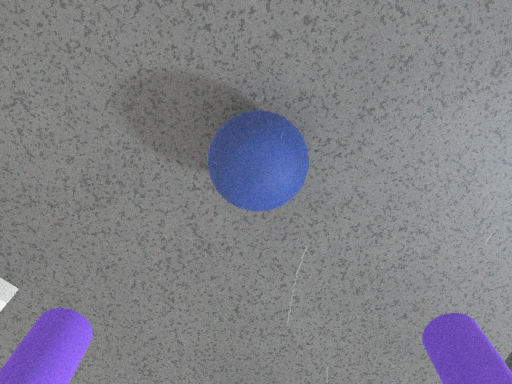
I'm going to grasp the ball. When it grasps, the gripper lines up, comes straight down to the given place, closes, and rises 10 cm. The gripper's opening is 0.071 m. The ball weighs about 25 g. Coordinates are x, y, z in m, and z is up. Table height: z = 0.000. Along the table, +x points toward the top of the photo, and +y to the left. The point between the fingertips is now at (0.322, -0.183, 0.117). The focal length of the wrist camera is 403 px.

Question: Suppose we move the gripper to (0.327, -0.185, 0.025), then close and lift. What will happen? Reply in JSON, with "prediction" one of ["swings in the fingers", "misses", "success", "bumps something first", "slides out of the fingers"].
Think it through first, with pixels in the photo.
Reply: Open fingertips: (179, 165) and (347, 167)
Their height above the table: 0.025 m
Way in: clear.
The fingers overlap it by 0.018 m from their tips.
Width at the pads: 0.041 m
Once gripped, the pads press on it about 10° from head-on.
Weight: about 25 g
Center of mass: (258, 161), 0.001 m horizontally from the middle of where it's gripped
The pads can hold that.
Answer: {"prediction": "success"}

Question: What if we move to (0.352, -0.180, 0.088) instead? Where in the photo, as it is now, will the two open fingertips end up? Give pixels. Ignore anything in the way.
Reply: (107, 154) and (386, 157)

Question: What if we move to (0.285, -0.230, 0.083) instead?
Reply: (293, 344) and (508, 347)
